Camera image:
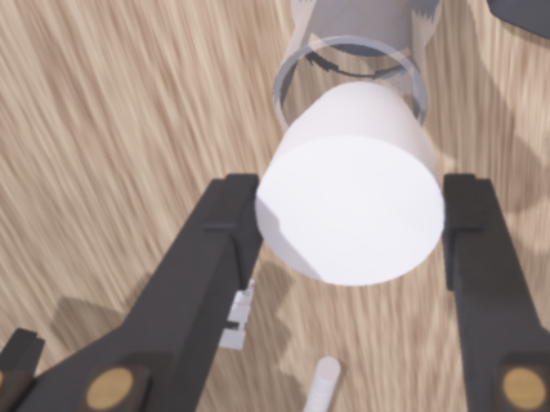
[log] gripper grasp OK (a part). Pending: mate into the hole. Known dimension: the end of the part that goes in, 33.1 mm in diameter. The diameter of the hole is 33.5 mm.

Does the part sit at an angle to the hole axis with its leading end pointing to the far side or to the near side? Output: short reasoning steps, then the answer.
Leading end at (361, 128)
20 mm back along its center line: (354, 182)
If it were straight, that would be at (354, 190)
The difference has a component of 7.2 px to the near side
At about 3.65 px/mm, that's 7.2 / 3.65 = 2.0 mm
Its rear end leans asin(2.0 / 20) = 6° that way, so its leading end points to the far side
Answer: Far side
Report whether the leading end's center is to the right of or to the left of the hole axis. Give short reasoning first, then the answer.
Leading end at (361, 128), hole at (350, 104)
Gap along the axis ≈ 3.1 mm
Pushed straight in, it lands at (362, 120)
Its miss has a component of 14.5 px right
Scale that way ≈ 4.17 px/mm
Offset = 14.5 / 4.17 = 3.5 mm
Answer: Right
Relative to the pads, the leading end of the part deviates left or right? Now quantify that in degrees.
0°
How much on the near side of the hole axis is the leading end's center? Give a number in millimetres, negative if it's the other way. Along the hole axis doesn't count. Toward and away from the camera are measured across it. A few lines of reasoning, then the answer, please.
Leading end at (361, 128), hole at (350, 104)
Gap along the axis ≈ 3.1 mm
Pushed straight in, it lands at (362, 120)
Its miss has a component of 14.0 px to the far side
Scale that way ≈ 3.36 px/mm
Offset = 14.0 / 3.36 = 4.2 mm
Answer: -4.2
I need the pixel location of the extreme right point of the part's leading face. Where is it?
(413, 135)
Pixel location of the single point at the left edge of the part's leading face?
(309, 121)
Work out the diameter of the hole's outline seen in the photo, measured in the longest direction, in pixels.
140
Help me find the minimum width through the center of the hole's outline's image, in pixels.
114
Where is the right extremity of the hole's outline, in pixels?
(419, 113)
